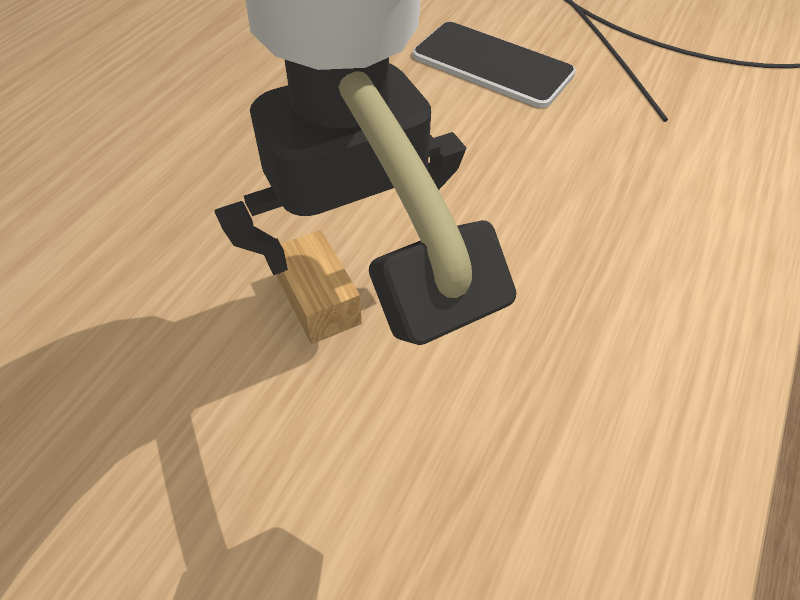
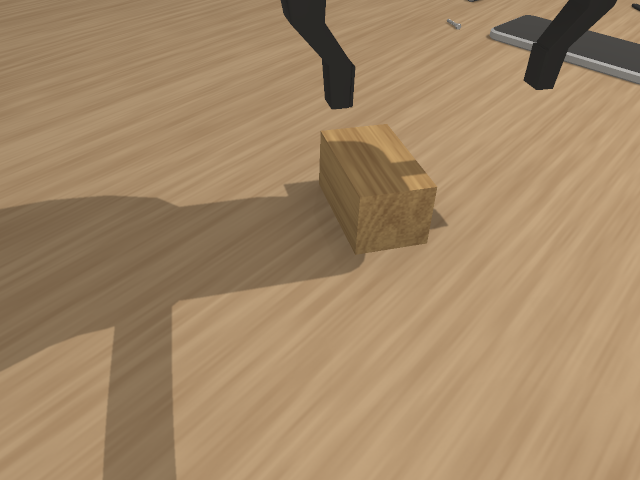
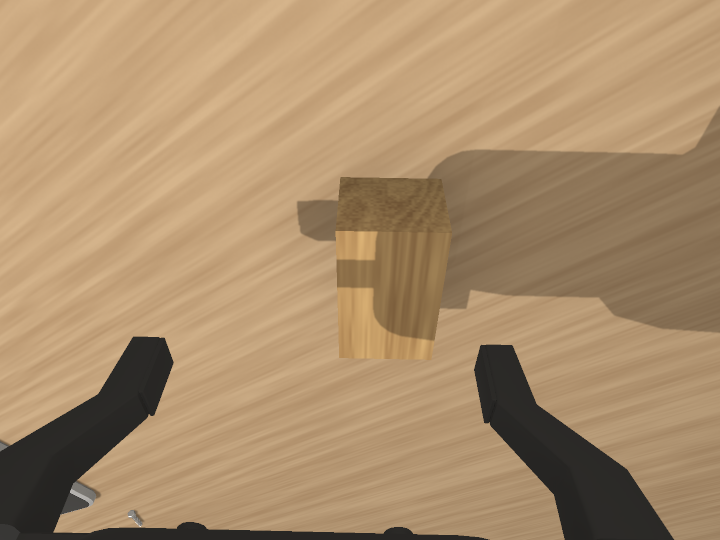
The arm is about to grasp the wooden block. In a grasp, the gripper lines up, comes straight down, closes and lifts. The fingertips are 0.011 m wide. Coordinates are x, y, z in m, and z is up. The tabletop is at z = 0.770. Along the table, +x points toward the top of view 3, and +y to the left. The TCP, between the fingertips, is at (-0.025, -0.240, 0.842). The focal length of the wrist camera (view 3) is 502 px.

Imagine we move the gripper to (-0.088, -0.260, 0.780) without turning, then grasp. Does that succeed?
No
